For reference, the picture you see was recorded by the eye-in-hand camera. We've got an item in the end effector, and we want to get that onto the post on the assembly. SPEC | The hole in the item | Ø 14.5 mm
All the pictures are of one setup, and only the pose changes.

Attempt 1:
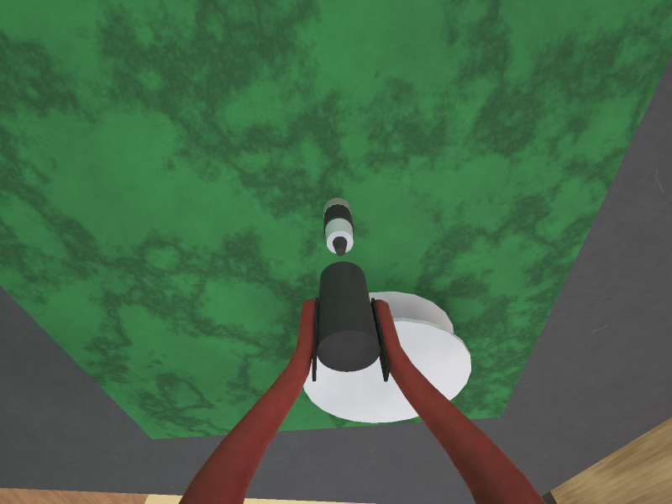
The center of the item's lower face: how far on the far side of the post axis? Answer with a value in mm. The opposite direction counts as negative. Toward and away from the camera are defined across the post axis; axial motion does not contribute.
0
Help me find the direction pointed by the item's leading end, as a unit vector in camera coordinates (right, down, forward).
[-0.01, -0.52, 0.85]
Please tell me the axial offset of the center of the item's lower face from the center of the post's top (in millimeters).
20

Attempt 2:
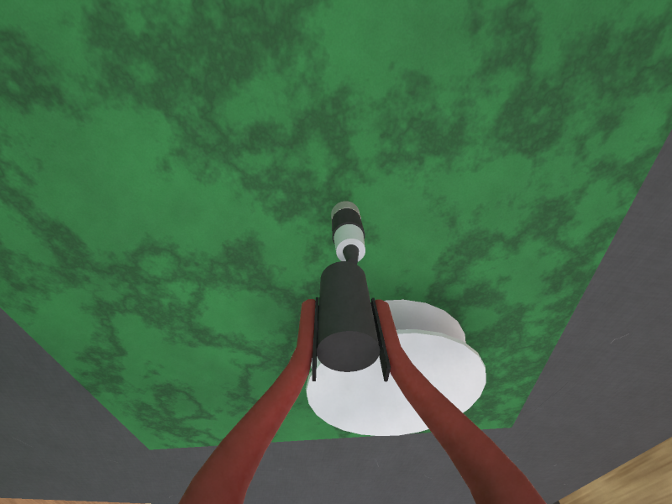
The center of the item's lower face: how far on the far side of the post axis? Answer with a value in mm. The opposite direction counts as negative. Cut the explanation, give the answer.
1
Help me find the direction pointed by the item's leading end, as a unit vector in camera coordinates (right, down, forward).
[0.00, -0.53, 0.85]
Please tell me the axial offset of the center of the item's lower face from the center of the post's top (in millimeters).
9

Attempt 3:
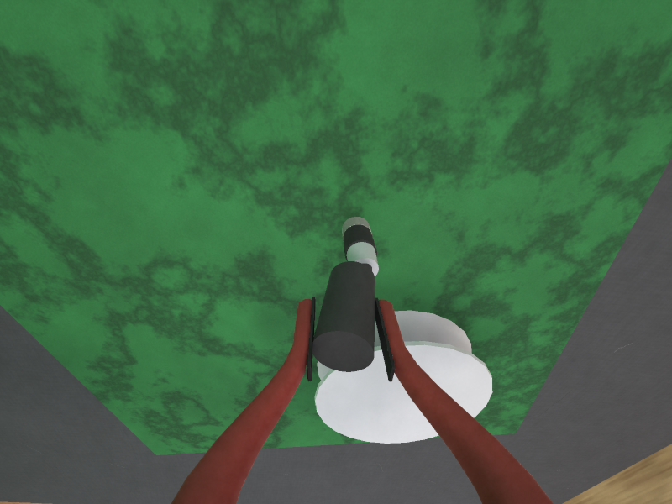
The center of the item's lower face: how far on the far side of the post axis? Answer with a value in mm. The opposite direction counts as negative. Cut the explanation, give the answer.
-8
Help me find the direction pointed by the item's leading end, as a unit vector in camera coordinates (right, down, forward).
[0.15, -0.53, 0.83]
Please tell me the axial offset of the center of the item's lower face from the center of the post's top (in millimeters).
7

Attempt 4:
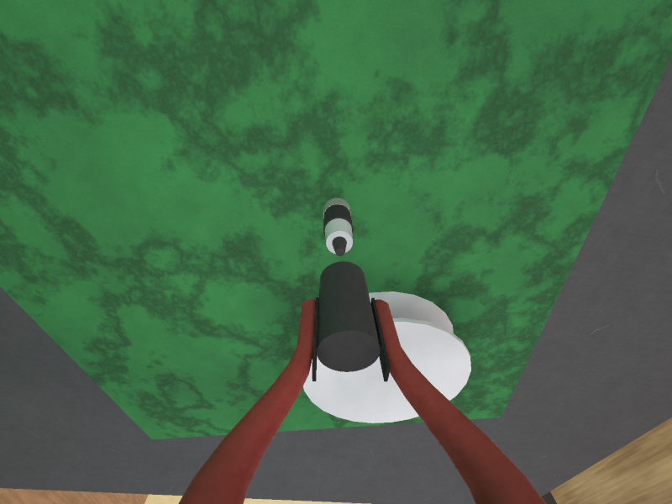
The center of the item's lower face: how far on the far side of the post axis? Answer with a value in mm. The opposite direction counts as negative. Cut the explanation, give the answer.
0
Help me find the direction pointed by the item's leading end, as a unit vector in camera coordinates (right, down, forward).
[-0.01, -0.52, 0.85]
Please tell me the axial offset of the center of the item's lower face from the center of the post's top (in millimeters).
20

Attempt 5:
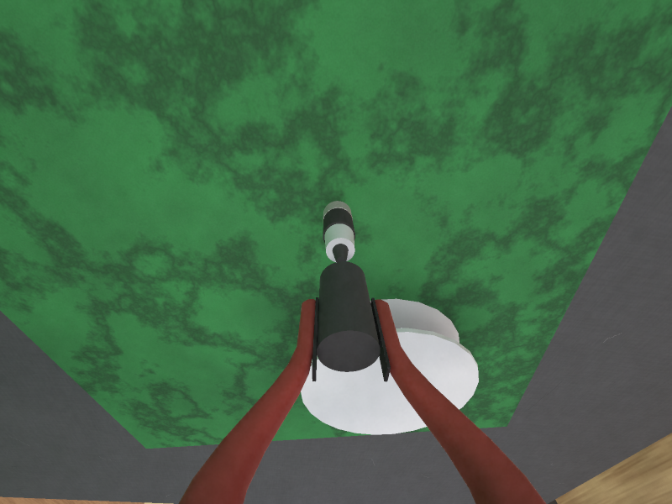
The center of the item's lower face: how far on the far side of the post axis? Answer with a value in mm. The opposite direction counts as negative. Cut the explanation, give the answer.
2
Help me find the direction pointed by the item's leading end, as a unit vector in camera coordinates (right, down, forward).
[-0.01, -0.52, 0.85]
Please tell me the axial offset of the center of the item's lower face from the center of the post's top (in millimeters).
10

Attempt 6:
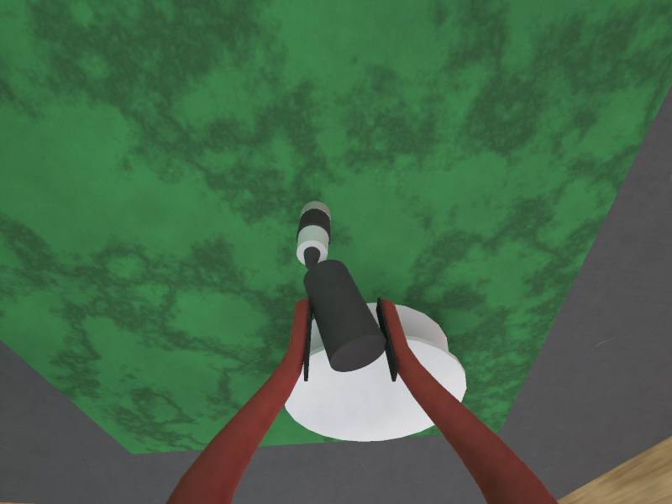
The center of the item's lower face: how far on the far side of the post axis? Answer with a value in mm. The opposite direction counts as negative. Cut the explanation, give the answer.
2
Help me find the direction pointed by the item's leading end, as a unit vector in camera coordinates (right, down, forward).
[-0.30, -0.60, 0.74]
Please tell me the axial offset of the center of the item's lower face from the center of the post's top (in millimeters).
5

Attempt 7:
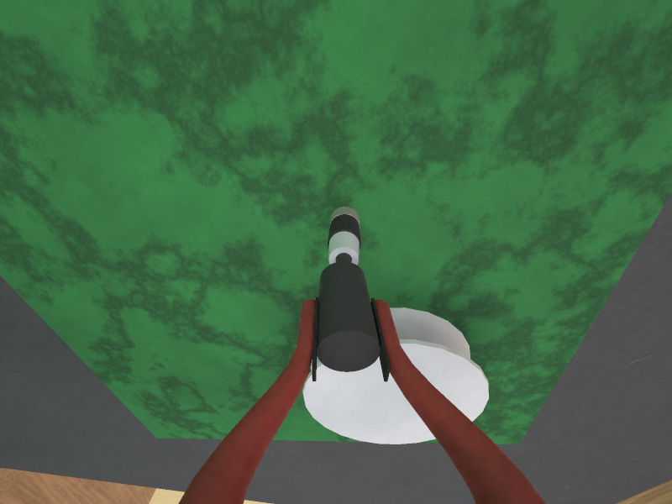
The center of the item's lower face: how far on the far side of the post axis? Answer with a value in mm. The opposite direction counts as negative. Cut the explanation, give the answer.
0
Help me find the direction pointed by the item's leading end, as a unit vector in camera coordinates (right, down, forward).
[-0.01, -0.52, 0.85]
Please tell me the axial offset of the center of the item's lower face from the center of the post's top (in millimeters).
5

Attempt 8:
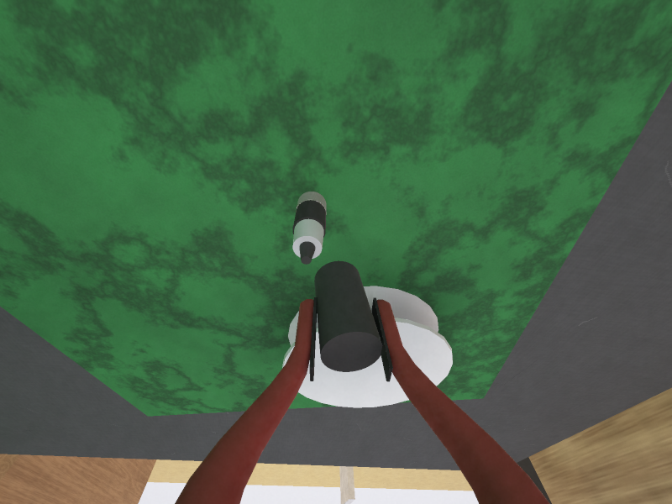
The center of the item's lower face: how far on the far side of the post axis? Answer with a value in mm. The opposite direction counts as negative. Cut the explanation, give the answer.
0
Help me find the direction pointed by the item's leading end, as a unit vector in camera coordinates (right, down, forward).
[-0.10, -0.54, 0.84]
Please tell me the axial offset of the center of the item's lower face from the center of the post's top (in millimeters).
10
